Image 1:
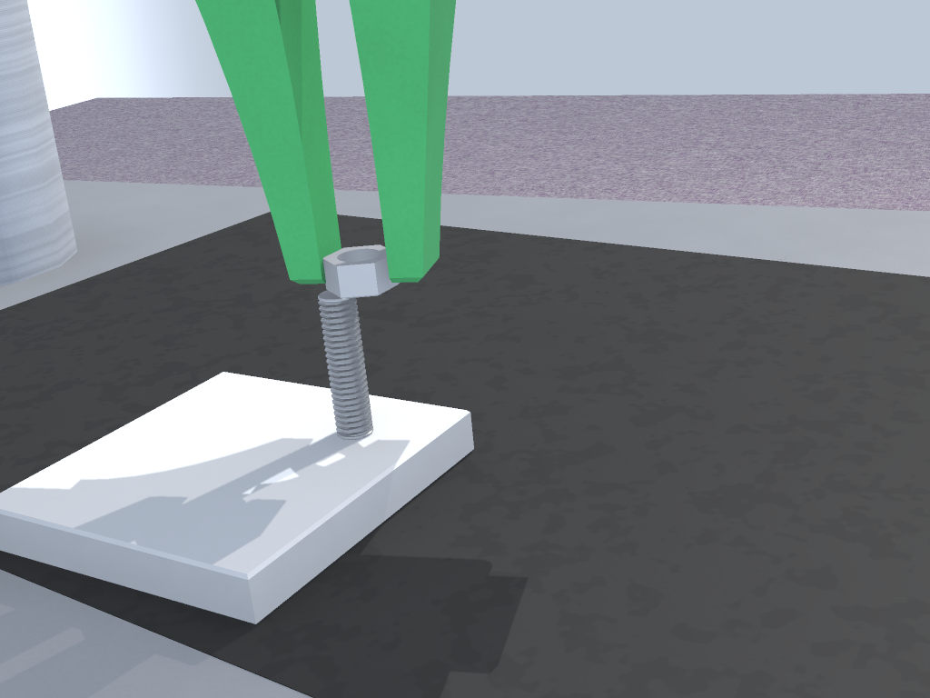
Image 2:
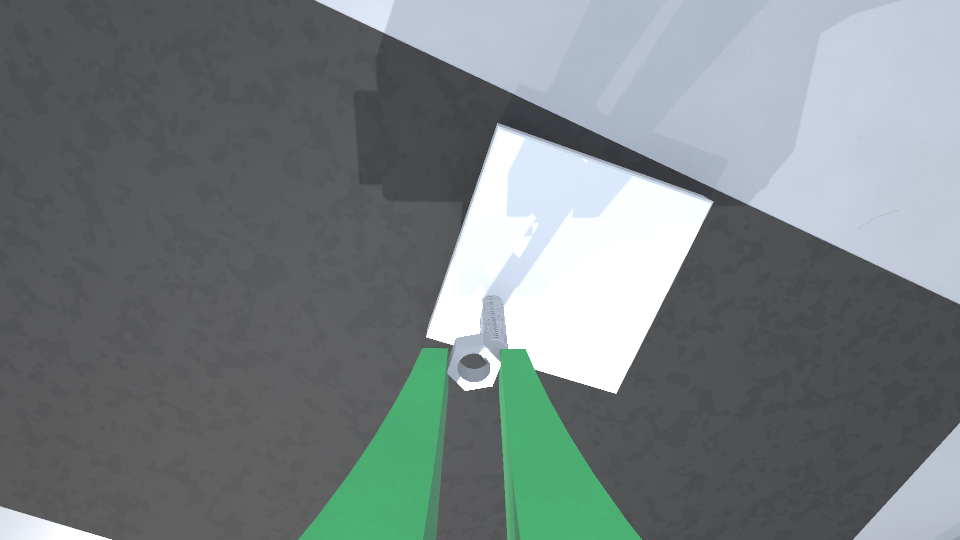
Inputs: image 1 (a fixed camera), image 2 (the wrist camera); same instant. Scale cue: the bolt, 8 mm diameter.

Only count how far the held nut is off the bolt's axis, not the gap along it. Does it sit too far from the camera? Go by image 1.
No.

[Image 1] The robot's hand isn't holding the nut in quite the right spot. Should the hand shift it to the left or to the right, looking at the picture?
It should shift it to the left.

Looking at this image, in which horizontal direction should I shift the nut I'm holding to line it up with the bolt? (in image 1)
To the left.
